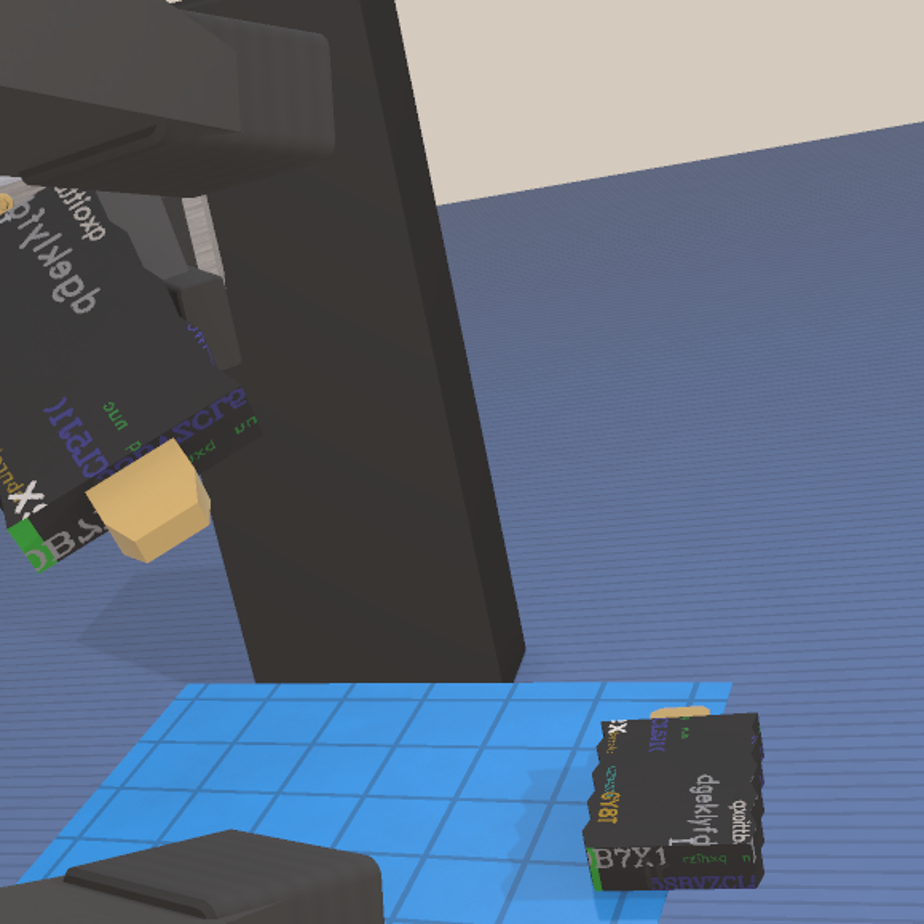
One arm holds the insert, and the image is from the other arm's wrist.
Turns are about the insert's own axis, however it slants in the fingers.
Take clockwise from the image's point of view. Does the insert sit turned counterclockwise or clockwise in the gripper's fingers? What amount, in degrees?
counterclockwise, 18°
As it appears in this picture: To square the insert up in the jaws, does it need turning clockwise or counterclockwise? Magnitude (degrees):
clockwise, 18°
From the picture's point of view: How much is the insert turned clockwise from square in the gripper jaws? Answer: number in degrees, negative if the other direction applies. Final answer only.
-18
